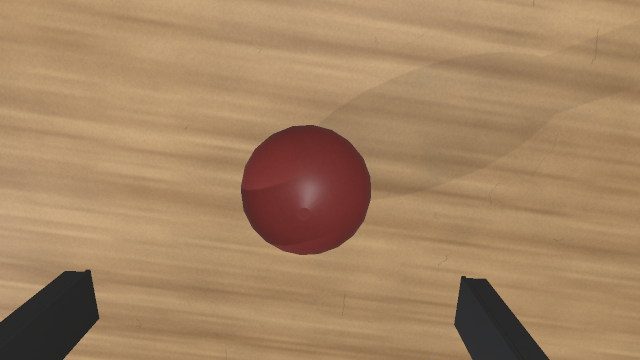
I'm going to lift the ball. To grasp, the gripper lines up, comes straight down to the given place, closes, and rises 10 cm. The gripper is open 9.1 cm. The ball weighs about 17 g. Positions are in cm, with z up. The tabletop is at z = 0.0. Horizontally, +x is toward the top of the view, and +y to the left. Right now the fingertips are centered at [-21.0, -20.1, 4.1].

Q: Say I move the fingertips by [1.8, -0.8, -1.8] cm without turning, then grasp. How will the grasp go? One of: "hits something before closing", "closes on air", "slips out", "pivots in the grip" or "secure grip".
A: secure grip

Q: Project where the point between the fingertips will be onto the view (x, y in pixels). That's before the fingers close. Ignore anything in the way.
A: [309, 205]
